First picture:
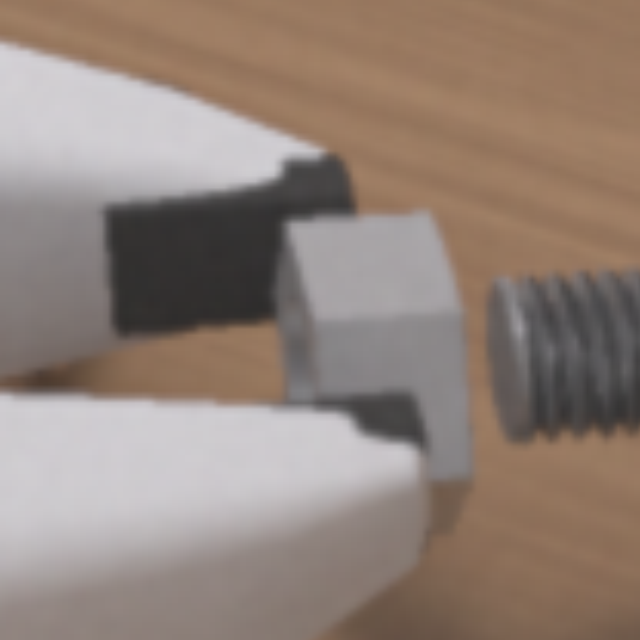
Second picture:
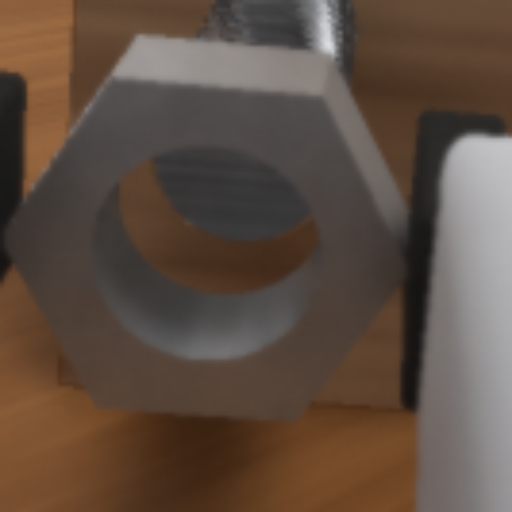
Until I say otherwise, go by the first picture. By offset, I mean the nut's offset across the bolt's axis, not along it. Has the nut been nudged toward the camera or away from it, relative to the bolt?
Away from it
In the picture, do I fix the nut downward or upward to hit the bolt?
Fix it upward in the picture.
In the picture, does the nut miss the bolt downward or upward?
It misses downward in the picture.
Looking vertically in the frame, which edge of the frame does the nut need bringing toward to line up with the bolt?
The top edge
